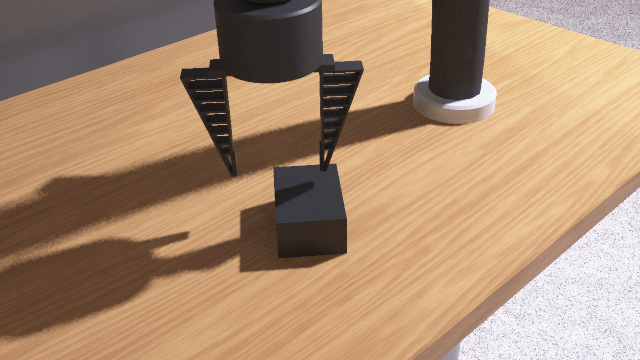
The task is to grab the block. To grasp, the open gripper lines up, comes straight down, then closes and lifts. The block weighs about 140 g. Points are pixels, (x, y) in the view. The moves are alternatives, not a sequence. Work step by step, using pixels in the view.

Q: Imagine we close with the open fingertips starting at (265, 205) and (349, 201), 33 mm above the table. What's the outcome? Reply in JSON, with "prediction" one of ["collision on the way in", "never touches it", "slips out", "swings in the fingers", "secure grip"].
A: Way in: clear.
The fingers overlap it by 3 mm from their tips.
Width at the pads: 55 mm
Once gripped, the pads press on it head-on.
Weight: about 140 g
Center of mass: (308, 208), 12 mm horizontally from the middle of where it's gripped
The pads can hold that.
Answer: {"prediction": "secure grip"}

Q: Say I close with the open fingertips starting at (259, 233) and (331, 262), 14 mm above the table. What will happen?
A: Way in: clear.
The fingers overlap it by 22 mm from their tips.
They meet a corner or a slope.
That's too steep for friction to hold.
Answer: It slips out as the fingers close.

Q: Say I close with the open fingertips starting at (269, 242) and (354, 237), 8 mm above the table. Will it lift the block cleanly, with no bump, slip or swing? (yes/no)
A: Way in: clear.
The fingers overlap it by 27 mm from their tips.
Width at the pads: 55 mm
Once gripped, the pads press on it head-on.
Weight: about 140 g
Center of mass: (308, 208), 30 mm horizontally from the middle of where it's gripped
The pads can hold that.
Answer: yes

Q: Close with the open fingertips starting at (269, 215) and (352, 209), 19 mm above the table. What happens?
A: Way in: clear.
The fingers overlap it by 17 mm from their tips.
Width at the pads: 55 mm
Once gripped, the pads press on it head-on.
Weight: about 140 g
Center of mass: (308, 208), 7 mm horizontally from the middle of where it's gripped
The pads can hold that.
Answer: It's held firmly, and lifts cleanly.

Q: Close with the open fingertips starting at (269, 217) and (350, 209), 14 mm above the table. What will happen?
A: Way in: clear.
The fingers overlap it by 21 mm from their tips.
Width at the pads: 55 mm
Once gripped, the pads press on it head-on.
Weight: about 140 g
Center of mass: (308, 208), 3 mm horizontally from the middle of where it's gripped
The pads can hold that.
Answer: It's held firmly, and lifts cleanly.

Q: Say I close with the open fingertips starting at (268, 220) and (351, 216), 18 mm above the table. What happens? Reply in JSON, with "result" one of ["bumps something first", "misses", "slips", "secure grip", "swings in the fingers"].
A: Way in: clear.
The fingers overlap it by 18 mm from their tips.
Width at the pads: 55 mm
Once gripped, the pads press on it head-on.
Weight: about 140 g
Center of mass: (308, 208), 13 mm horizontally from the middle of where it's gripped
The pads can hold that.
Answer: {"result": "secure grip"}
